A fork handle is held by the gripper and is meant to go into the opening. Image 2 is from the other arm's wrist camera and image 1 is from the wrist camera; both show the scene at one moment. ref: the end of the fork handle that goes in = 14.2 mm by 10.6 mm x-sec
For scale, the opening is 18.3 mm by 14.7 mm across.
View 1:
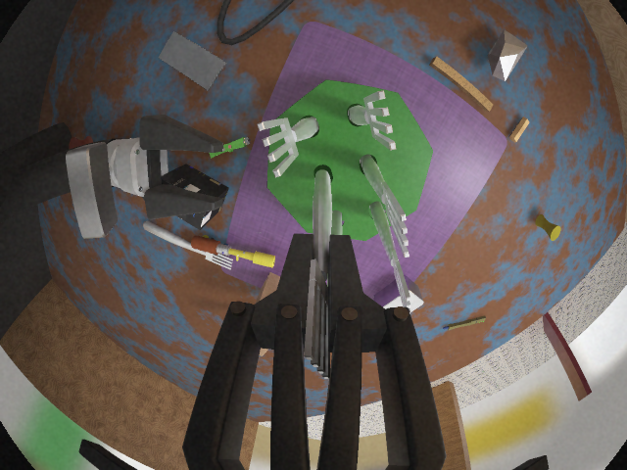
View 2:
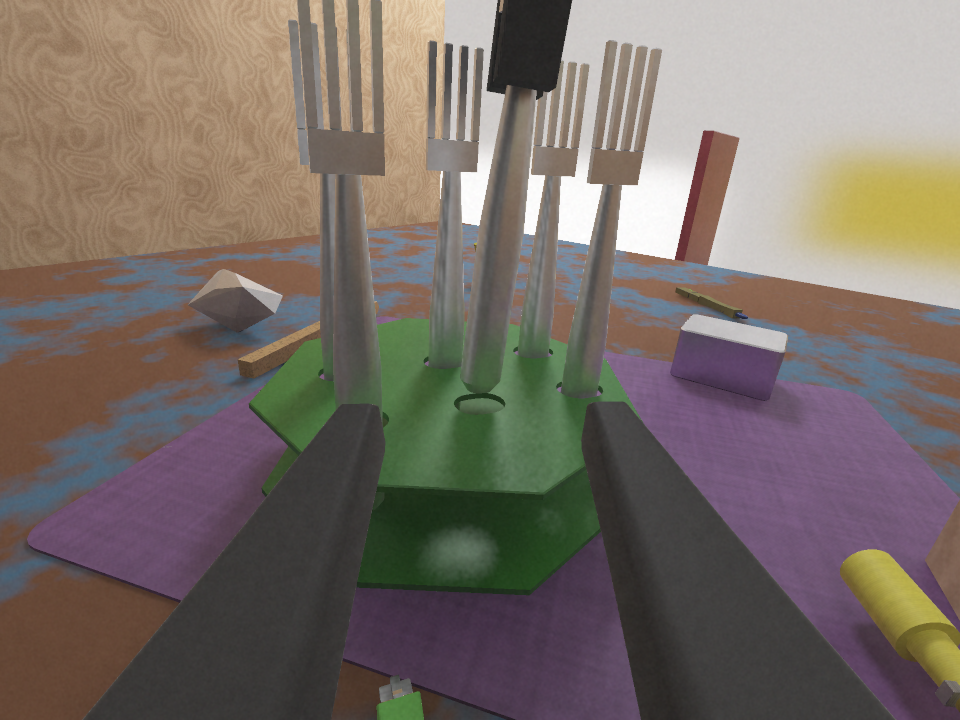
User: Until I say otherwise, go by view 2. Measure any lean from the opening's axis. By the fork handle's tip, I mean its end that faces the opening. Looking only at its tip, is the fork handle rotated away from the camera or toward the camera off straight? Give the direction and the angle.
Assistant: Toward the camera, 4°
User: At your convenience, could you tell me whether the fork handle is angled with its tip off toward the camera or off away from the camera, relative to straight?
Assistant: Toward
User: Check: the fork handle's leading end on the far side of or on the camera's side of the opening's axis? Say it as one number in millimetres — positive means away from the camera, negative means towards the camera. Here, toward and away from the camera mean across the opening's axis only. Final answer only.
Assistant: 0.0
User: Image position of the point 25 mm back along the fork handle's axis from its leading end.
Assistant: (488, 319)
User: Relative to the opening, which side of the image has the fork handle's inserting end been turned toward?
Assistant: Left
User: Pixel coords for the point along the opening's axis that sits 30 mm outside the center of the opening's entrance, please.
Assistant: (485, 322)
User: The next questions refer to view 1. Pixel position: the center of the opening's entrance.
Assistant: (323, 175)
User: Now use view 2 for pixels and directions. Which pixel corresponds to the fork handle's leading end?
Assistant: (478, 389)
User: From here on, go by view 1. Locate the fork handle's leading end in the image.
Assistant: (323, 176)
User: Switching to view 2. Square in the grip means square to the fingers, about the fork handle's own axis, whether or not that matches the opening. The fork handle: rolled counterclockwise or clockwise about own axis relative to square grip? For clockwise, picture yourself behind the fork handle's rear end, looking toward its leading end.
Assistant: counterclockwise
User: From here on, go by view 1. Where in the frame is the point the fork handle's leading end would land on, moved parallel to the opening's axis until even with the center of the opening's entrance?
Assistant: (323, 174)
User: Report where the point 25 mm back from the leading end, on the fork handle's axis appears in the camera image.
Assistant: (322, 189)
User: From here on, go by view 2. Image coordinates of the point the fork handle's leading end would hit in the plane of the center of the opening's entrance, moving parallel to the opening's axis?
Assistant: (477, 403)
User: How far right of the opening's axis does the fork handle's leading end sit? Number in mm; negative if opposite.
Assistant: -0.7
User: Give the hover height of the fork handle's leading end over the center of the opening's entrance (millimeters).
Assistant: 5.5
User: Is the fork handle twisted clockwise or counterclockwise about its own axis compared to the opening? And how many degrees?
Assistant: 1 degree counterclockwise
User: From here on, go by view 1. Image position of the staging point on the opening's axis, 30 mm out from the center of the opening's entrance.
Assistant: (320, 187)
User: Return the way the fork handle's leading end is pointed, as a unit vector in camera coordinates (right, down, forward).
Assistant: [0.02, -0.56, 0.83]
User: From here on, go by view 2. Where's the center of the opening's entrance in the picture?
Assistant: (479, 403)
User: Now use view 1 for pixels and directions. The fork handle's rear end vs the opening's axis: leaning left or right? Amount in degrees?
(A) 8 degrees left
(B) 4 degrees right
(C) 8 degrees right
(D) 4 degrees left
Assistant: B
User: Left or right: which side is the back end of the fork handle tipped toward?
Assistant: Right
